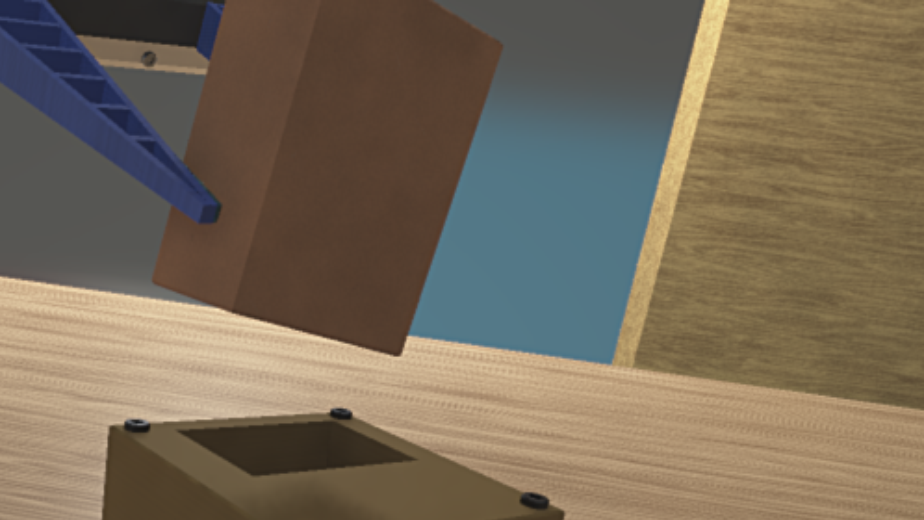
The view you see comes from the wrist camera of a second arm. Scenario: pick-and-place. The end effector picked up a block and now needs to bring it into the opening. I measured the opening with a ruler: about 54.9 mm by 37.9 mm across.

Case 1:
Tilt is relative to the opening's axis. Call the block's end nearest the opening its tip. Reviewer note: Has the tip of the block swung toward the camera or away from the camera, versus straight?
The tip has swung 7° toward the camera.
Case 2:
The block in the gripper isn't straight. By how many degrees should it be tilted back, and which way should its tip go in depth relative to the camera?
7°, tip away from the camera
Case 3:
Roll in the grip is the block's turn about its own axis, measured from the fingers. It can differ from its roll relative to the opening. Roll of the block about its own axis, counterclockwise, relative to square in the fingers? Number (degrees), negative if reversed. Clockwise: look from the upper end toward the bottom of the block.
0
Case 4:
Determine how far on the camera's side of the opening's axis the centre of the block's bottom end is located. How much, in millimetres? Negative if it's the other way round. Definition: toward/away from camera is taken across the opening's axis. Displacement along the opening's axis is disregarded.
+9.7
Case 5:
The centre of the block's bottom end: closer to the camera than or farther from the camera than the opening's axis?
closer
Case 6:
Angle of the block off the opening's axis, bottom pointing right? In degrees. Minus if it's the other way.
-9
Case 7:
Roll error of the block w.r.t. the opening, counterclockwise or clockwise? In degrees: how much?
0°
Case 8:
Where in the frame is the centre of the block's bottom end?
(276, 320)
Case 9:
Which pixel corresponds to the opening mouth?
(297, 445)
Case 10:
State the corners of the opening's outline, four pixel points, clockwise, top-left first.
(175, 430), (332, 420), (419, 460), (253, 476)
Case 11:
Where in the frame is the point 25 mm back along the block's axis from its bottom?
(306, 221)
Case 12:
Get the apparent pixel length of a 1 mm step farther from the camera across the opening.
1.0
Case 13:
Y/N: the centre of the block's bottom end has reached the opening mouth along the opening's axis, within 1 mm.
no
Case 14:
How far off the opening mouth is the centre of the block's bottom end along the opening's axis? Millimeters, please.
34.1 mm
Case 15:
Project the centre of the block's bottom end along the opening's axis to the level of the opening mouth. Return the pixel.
(259, 450)
